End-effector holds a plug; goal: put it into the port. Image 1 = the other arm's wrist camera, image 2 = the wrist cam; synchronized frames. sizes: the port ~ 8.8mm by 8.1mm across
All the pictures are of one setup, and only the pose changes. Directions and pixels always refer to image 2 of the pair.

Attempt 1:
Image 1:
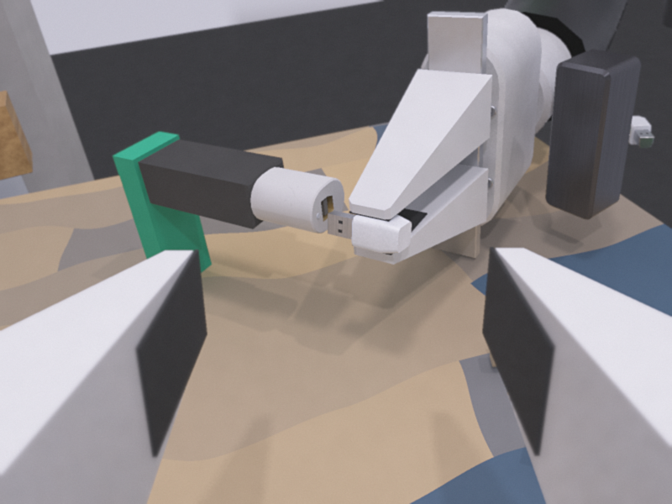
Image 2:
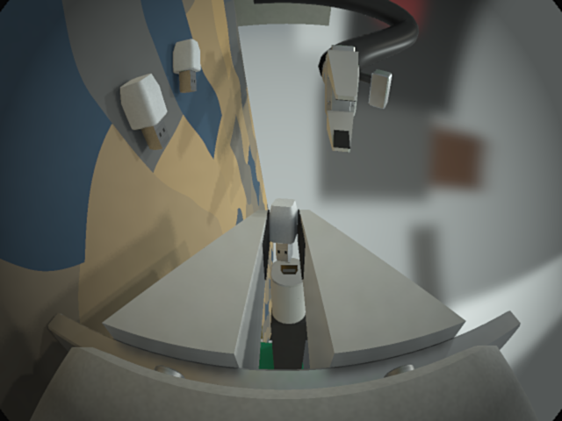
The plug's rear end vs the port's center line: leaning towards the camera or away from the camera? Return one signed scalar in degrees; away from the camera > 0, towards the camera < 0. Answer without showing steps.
0
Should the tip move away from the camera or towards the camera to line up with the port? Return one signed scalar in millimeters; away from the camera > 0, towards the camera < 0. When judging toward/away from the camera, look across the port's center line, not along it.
-4.2
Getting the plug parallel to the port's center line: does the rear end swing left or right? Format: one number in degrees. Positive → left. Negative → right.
0
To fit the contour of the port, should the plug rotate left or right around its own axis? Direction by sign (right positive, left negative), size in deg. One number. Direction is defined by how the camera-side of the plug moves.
+12
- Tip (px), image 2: [283, 257]

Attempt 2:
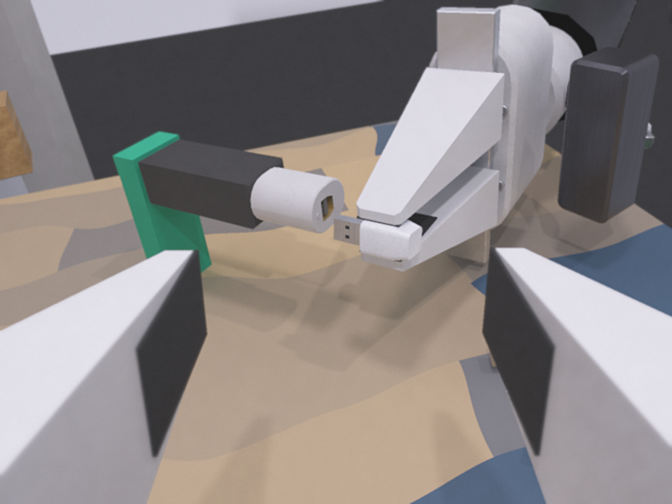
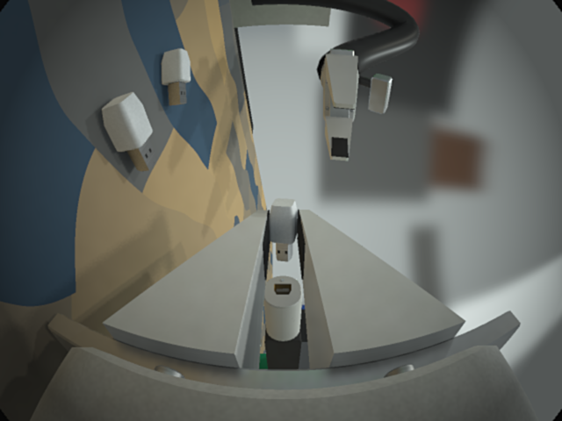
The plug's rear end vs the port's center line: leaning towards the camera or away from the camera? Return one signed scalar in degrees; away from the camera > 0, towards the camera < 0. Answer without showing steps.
0
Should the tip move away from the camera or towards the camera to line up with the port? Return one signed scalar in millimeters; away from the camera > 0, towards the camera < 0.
-11.0
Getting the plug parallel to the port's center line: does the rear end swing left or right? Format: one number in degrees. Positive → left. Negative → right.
0
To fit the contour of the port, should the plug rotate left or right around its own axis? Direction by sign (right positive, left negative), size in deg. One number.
+11
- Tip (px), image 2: [283, 257]

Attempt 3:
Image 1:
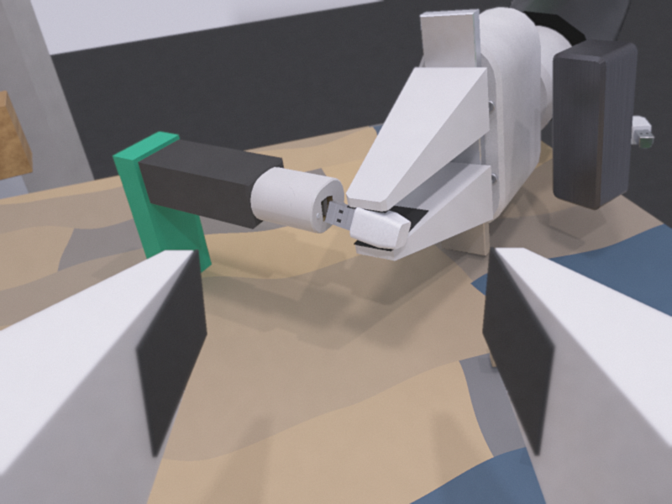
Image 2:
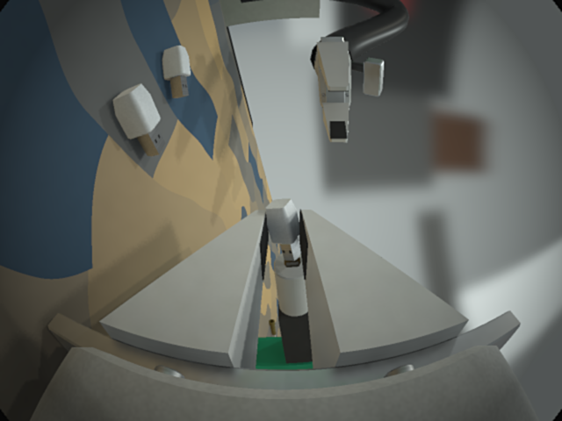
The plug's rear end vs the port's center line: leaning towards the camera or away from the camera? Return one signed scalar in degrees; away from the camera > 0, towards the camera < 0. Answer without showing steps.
0
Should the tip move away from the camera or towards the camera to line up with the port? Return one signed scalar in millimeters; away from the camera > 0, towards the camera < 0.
-1.5
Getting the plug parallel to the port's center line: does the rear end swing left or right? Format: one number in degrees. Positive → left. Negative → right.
-8
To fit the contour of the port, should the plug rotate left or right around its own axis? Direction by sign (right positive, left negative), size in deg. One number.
+23
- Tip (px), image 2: [291, 256]

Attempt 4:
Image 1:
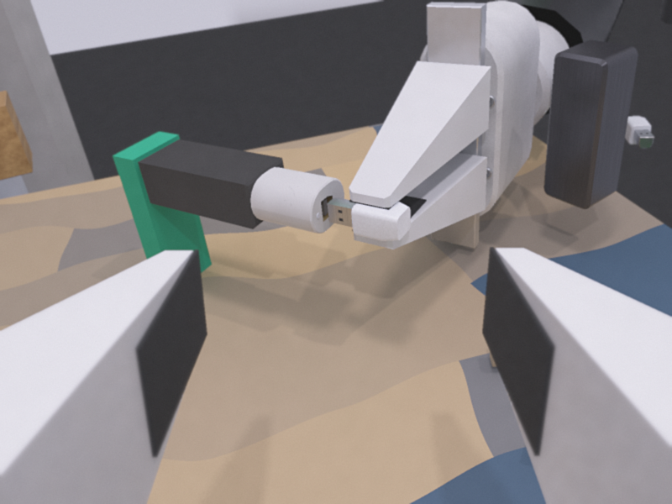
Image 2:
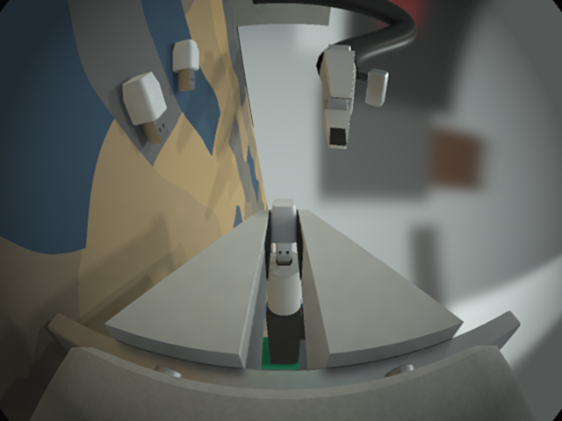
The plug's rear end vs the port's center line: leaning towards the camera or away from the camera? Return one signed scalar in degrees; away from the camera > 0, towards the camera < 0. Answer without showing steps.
0
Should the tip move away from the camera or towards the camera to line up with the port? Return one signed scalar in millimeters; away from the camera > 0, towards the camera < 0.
0.0
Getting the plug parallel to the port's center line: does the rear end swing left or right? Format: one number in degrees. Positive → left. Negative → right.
0
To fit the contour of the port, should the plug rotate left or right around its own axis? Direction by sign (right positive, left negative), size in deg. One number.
0
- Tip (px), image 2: [283, 257]
